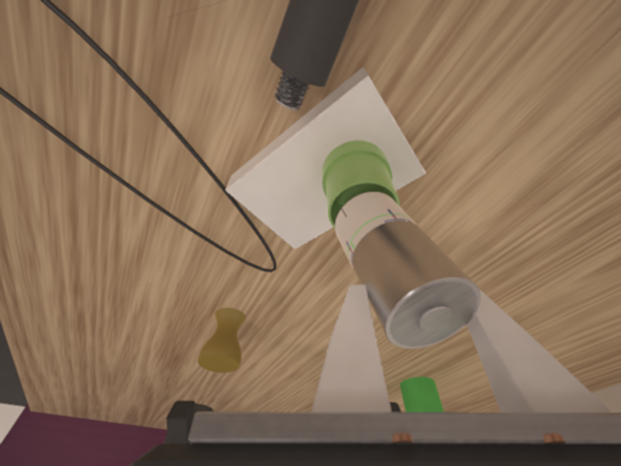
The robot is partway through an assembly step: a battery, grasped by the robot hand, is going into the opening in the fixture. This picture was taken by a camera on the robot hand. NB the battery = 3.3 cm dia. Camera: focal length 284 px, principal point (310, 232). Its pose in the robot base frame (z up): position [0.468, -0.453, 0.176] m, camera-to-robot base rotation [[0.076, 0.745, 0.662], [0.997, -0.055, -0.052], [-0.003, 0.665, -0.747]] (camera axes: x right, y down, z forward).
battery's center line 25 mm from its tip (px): (387, 251)
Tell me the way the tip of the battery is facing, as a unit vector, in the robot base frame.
[0.13, -0.21, -0.97]
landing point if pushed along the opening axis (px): (365, 214)
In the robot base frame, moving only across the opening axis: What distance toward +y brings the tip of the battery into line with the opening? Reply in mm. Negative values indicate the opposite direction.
-1.0
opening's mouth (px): (363, 211)
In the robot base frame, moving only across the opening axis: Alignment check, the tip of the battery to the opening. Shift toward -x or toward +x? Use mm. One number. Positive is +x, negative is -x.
-2.2
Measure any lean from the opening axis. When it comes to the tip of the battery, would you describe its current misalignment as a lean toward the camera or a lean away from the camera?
Away
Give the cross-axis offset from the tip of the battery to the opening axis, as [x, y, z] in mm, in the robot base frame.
[-2.2, -1.0, 0.0]
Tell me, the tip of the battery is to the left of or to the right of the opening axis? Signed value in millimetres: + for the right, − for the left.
0.5
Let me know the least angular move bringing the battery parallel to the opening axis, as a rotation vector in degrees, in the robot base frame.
[12, 8, 0]
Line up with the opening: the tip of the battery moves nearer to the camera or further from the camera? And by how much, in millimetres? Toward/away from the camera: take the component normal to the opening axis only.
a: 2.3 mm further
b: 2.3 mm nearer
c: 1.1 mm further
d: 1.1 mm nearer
b
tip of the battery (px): (366, 222)
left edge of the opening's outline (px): (331, 219)
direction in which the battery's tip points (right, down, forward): [-0.19, -0.54, 0.82]
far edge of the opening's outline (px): (368, 235)
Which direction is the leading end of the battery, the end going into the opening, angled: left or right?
left
